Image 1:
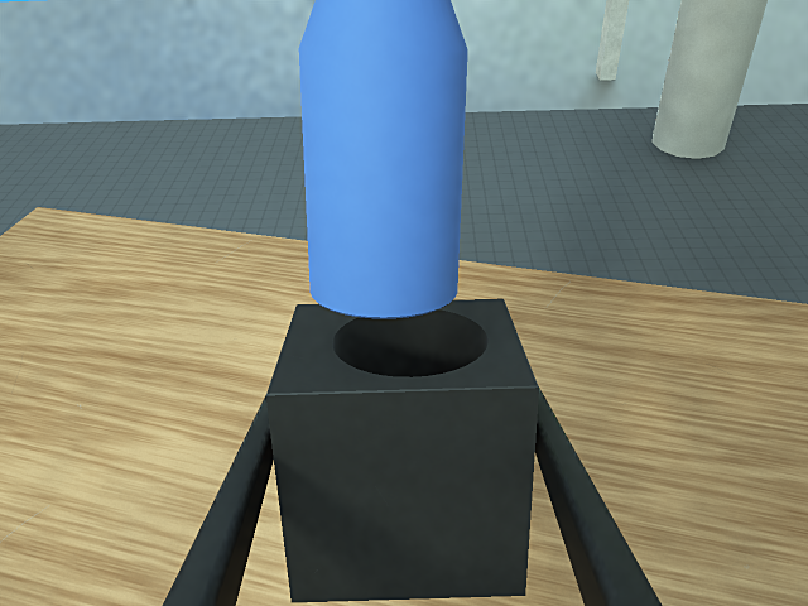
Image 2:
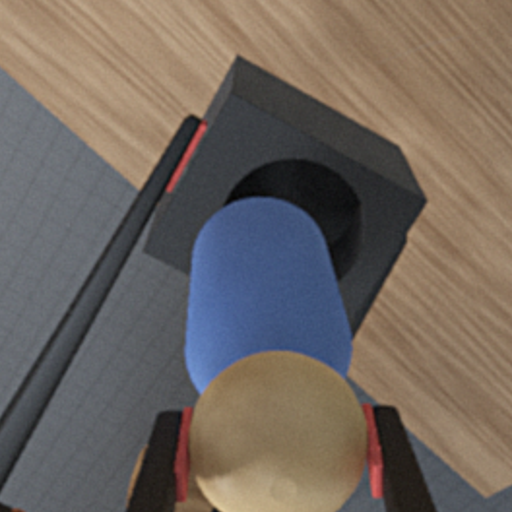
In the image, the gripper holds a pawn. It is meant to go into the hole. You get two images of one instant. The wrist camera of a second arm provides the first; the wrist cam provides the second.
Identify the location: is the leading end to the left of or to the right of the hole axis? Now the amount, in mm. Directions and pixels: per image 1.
left, 4.7 mm
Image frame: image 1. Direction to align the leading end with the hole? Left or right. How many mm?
right, 4.7 mm
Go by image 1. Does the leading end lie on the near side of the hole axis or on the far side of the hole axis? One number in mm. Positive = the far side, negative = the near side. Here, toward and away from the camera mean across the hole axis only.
-5.4
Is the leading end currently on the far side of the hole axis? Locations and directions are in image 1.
no
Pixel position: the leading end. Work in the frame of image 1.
(384, 290)
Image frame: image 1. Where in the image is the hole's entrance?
(410, 338)
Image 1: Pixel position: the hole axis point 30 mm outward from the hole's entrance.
(406, 191)
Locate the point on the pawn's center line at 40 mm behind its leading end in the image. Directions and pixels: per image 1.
(383, 62)
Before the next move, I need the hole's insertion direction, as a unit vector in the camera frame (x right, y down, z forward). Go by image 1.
[0.02, 0.92, 0.39]
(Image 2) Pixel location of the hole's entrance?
(292, 229)
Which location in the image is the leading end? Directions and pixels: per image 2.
(260, 261)
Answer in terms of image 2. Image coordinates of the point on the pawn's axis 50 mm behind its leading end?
(271, 373)
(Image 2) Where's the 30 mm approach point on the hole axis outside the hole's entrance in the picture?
(296, 281)
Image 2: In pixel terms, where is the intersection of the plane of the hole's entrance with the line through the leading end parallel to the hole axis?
(260, 240)
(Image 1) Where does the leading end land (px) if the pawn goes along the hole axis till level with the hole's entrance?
(386, 351)
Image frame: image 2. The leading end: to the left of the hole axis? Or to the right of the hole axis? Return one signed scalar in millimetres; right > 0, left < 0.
-6.9
